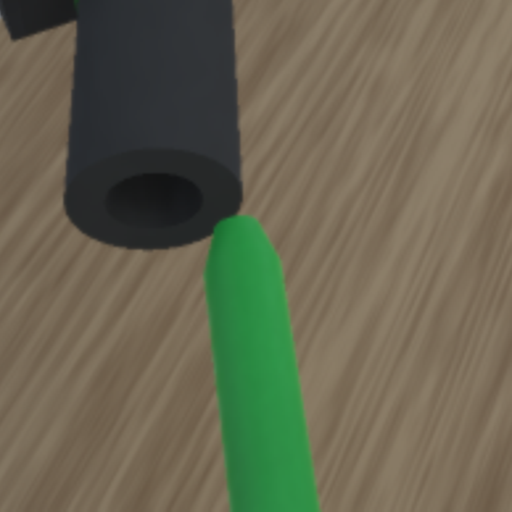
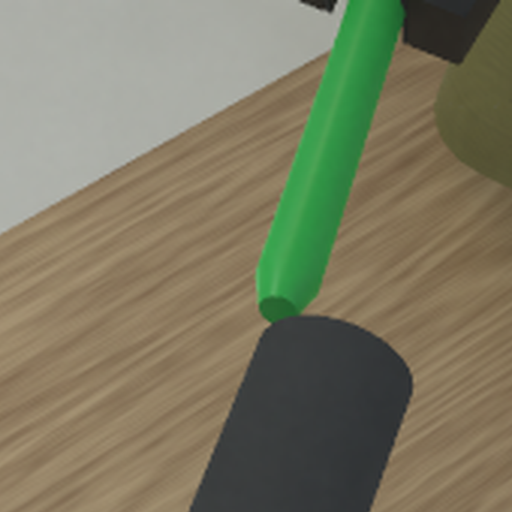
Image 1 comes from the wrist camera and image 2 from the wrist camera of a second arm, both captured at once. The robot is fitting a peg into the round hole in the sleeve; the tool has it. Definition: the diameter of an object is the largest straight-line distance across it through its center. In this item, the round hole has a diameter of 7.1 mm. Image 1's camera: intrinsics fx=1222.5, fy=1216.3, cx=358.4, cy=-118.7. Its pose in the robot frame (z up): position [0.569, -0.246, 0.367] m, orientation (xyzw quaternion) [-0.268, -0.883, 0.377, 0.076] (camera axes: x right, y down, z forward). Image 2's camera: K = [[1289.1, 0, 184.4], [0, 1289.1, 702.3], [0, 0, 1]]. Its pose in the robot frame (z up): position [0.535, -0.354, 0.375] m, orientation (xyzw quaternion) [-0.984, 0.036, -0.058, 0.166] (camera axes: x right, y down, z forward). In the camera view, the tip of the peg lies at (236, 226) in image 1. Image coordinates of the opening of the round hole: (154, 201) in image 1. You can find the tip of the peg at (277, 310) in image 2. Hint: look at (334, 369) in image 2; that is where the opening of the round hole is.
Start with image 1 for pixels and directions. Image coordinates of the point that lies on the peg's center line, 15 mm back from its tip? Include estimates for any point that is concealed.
(266, 443)

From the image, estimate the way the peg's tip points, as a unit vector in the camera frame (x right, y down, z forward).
[-0.19, -0.74, 0.64]

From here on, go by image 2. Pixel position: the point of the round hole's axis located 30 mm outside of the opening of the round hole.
(442, 89)

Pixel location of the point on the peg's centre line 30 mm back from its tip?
(357, 67)

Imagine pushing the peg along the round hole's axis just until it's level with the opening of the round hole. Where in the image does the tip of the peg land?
(265, 342)

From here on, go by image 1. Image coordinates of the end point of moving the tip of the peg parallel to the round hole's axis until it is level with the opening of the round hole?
(234, 188)

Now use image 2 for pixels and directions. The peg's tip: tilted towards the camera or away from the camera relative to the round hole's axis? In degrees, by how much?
Towards, 8°

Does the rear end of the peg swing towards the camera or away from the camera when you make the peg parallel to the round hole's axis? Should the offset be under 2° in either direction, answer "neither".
Towards

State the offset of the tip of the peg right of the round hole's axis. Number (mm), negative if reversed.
-6.0

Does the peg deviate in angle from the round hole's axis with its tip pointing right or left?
Right

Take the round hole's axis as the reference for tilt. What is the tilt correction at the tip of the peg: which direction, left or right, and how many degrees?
Left, 3°
